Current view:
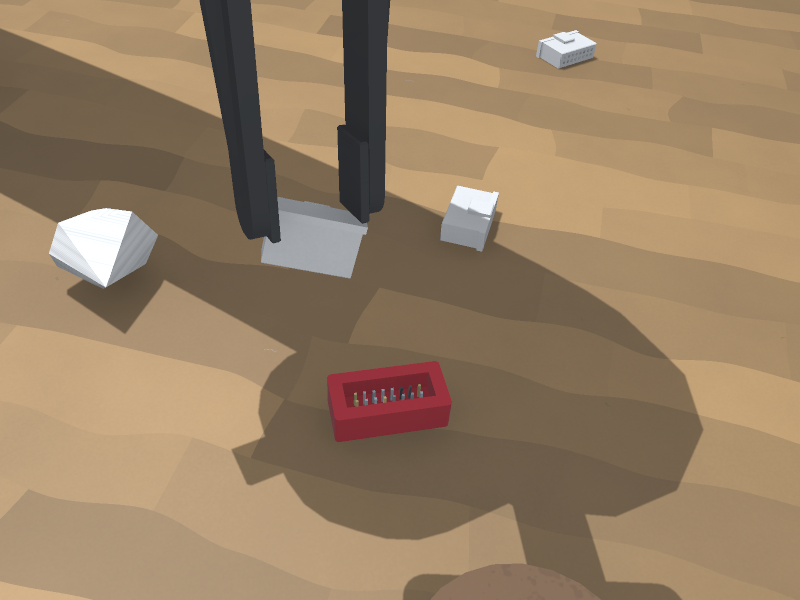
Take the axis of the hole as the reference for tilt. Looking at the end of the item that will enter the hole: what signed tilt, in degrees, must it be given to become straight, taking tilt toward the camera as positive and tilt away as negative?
-14.4°
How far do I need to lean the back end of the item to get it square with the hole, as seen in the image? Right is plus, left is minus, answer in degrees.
-13.0°
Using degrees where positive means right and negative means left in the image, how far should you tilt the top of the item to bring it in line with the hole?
-13.0°
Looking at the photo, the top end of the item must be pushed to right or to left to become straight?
left
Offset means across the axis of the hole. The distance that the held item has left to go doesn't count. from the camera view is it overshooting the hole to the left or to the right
to the left
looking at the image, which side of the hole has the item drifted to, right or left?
left
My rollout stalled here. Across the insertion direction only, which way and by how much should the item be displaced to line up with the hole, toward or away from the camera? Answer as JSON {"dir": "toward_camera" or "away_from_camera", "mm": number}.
{"dir": "toward_camera", "mm": 19.5}
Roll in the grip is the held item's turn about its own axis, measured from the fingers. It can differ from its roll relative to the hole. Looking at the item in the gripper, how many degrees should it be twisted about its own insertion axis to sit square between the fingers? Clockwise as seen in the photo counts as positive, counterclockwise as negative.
-20.6°
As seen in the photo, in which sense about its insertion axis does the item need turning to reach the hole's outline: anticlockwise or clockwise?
anticlockwise
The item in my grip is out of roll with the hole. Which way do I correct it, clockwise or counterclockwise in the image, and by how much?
Counterclockwise, by 6.8°.
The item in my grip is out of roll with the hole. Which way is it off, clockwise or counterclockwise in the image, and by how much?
Clockwise, by 6.8°.
